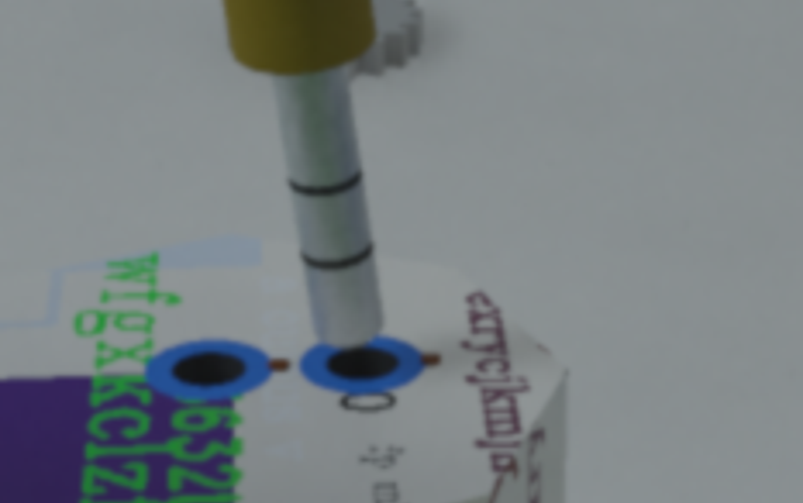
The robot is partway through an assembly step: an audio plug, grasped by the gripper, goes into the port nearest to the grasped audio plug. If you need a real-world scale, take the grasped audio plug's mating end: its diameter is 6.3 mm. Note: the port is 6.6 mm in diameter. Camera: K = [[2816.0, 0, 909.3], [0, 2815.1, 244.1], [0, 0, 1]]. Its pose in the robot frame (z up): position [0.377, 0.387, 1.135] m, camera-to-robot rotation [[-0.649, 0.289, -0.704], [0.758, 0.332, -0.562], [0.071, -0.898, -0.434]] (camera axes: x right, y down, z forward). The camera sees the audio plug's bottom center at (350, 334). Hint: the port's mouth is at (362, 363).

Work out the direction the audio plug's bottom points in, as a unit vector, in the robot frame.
[-0.15, 0.00, -0.99]
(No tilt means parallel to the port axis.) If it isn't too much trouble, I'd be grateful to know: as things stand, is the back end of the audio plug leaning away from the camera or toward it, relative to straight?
Toward
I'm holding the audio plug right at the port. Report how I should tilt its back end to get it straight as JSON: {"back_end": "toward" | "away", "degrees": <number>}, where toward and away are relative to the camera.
{"back_end": "away", "degrees": 5.6}
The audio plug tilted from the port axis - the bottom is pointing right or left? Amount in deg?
6.5 degrees right
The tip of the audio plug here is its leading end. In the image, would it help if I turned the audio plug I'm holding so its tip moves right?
No
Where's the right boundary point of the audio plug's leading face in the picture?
(375, 332)
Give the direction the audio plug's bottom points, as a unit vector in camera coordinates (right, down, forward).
[0.02, 0.84, 0.54]
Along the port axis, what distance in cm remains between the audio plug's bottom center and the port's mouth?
0.35 cm
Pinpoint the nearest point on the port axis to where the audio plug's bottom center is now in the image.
(361, 330)
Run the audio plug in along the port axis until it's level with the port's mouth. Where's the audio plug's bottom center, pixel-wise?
(351, 368)
